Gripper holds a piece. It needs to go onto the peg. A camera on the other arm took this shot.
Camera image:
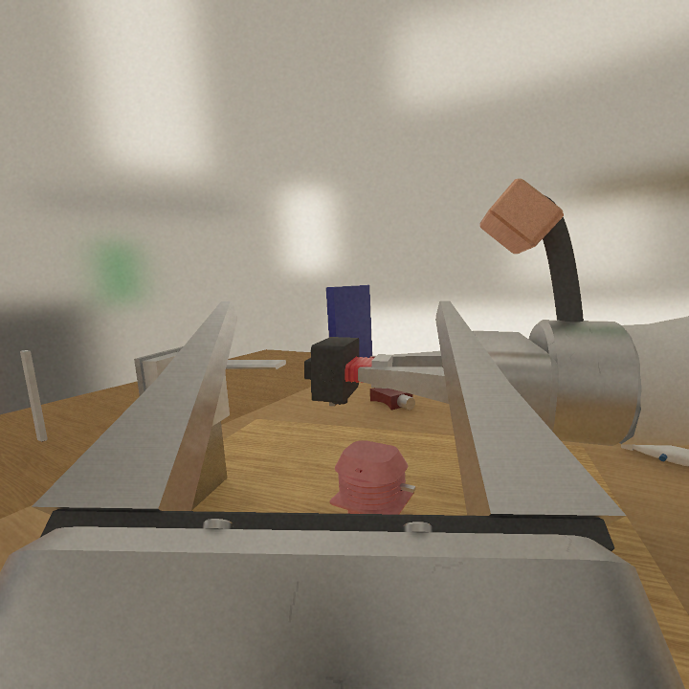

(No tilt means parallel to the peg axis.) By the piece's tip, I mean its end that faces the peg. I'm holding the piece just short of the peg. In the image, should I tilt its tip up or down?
Down

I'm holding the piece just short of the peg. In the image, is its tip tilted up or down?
Up
